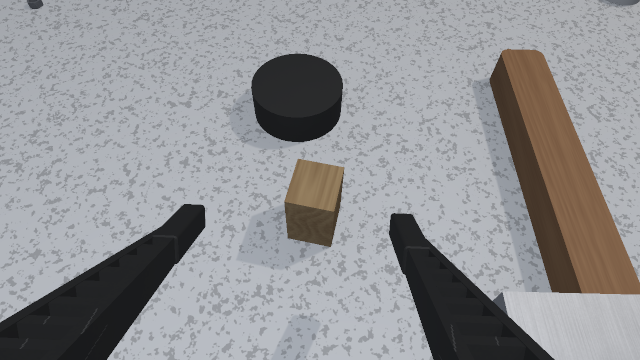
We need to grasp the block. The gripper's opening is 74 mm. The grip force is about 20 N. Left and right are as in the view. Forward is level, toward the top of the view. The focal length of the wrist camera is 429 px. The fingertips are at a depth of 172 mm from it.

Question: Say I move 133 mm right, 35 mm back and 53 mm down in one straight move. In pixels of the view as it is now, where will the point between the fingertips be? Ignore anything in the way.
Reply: (587, 346)

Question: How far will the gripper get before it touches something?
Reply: About 60 mm

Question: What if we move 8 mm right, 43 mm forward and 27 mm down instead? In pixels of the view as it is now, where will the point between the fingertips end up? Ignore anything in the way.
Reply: (317, 172)

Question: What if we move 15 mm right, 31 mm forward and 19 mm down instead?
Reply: (332, 182)

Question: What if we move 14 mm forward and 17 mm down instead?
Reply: (299, 212)

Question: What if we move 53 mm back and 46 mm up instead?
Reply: (285, 317)

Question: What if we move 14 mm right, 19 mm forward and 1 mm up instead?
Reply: (330, 180)

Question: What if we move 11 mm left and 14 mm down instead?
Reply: (272, 236)
